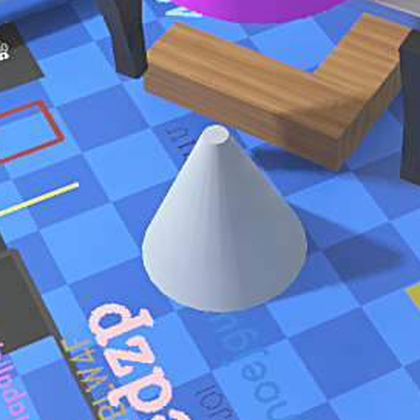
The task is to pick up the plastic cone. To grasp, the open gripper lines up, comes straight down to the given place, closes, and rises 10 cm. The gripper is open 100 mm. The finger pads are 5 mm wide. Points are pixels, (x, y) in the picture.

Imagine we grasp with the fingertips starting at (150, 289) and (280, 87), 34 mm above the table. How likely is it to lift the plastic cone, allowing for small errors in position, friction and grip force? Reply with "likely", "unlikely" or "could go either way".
likely
